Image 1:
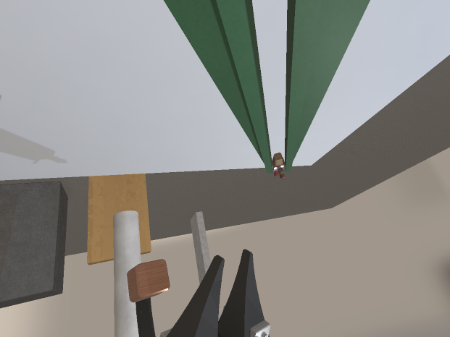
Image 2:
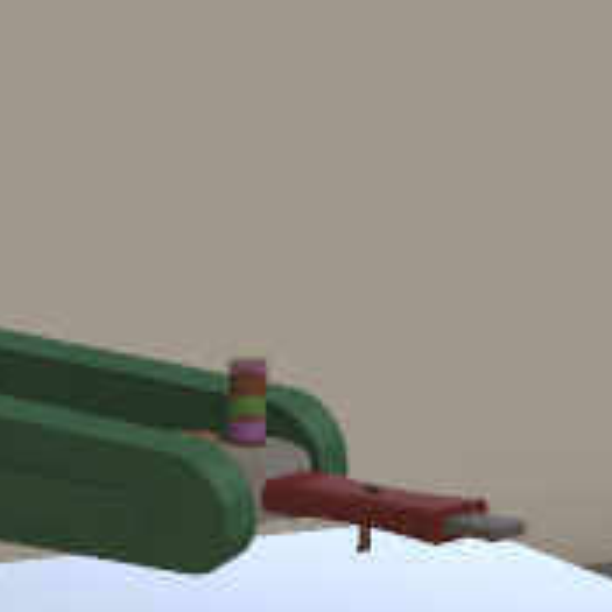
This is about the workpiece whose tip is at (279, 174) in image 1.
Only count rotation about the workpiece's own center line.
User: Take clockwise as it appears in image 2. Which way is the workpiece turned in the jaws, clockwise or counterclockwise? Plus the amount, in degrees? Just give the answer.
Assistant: Clockwise, 13.8 deg
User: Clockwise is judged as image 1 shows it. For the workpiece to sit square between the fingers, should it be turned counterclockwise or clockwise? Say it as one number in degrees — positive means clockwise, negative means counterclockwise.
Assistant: +13.8
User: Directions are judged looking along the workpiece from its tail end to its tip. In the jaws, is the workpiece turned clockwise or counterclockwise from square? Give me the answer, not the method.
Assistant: Counterclockwise
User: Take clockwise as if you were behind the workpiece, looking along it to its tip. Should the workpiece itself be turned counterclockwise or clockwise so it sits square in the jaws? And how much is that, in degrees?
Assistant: Clockwise, 13.8 deg
